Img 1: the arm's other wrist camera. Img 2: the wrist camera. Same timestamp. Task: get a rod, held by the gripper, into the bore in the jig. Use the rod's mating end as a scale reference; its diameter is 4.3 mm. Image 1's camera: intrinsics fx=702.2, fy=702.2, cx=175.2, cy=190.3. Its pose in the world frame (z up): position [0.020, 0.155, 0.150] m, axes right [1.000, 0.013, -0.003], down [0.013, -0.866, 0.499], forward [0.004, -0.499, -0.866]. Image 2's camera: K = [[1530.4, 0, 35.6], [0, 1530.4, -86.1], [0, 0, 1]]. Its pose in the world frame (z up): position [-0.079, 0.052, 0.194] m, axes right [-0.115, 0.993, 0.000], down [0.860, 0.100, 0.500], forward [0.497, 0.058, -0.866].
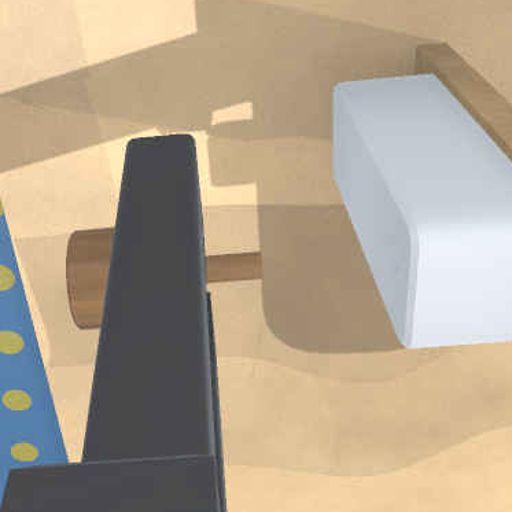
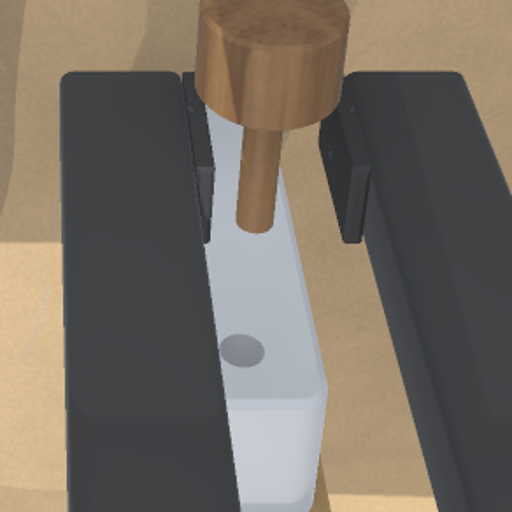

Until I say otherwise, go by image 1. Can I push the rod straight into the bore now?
Yes. It's lined up and straight, so slide it straight in.
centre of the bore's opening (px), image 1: (394, 253)
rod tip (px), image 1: (261, 265)
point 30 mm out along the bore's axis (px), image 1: (201, 269)
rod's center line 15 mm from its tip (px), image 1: (166, 272)
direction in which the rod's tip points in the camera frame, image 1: [0.99, -0.09, -0.05]
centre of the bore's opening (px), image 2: (241, 350)
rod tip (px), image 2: (254, 220)
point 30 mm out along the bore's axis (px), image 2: (260, 155)
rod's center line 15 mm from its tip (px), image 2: (264, 115)
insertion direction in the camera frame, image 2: [0.00, 0.87, 0.50]
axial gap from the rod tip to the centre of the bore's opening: 20.6 mm
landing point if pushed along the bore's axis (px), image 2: (242, 351)
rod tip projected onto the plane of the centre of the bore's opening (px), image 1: (394, 254)
